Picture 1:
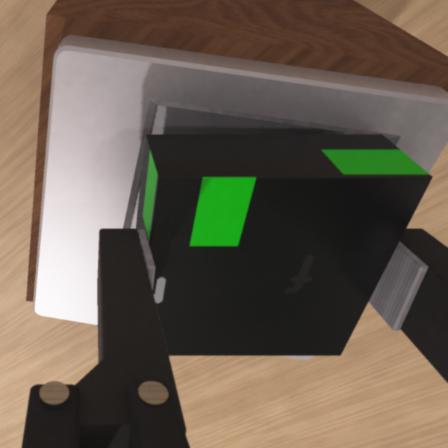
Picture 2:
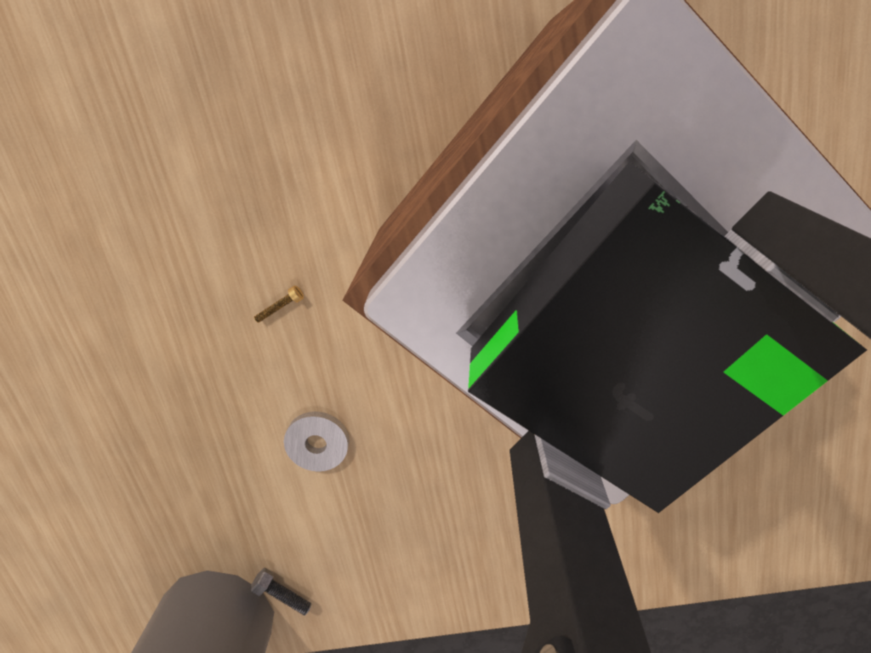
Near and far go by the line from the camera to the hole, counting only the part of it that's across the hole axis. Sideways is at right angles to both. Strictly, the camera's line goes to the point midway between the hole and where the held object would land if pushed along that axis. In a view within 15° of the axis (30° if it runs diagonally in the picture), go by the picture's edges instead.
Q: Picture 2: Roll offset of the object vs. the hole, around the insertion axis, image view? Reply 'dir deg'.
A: ccw 6
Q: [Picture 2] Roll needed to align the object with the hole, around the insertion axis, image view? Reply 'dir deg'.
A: cw 6
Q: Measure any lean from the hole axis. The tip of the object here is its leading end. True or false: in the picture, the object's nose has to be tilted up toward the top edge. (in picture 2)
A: False
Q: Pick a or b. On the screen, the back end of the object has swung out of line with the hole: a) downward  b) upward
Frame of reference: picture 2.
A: a
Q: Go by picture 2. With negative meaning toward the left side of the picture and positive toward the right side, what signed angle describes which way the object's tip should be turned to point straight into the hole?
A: -5°
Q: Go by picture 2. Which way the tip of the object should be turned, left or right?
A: It should be turned to the left.
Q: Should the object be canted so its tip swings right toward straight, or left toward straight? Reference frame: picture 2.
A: Left
